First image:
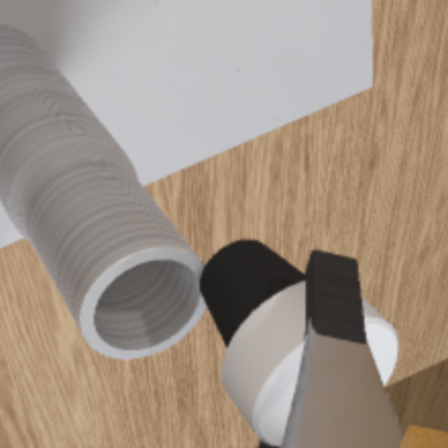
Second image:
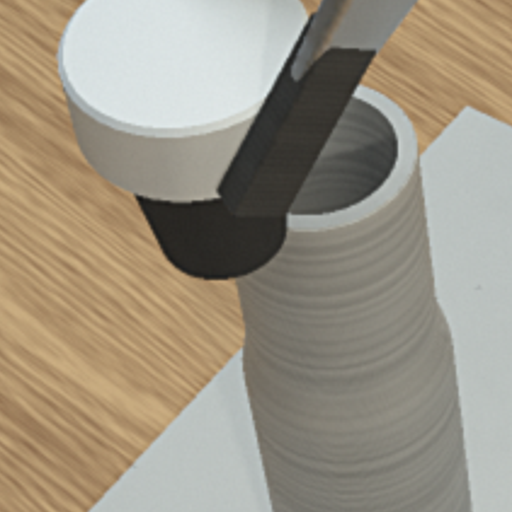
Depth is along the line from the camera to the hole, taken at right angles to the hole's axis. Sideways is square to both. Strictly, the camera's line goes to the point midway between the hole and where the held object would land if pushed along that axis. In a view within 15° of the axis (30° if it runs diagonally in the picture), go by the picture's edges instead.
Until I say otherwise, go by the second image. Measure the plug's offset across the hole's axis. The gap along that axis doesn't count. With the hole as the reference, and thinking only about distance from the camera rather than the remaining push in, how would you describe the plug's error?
Closer to the camera than the target

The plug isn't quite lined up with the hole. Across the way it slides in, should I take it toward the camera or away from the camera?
away

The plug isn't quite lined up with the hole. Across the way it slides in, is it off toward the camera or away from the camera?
toward

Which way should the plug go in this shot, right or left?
It should go right.
